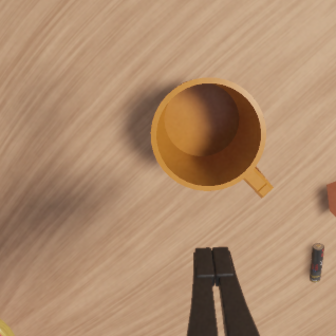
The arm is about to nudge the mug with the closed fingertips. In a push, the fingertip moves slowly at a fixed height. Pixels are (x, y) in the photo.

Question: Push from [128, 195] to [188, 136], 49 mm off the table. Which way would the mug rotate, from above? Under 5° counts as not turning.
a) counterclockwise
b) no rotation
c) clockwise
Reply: c
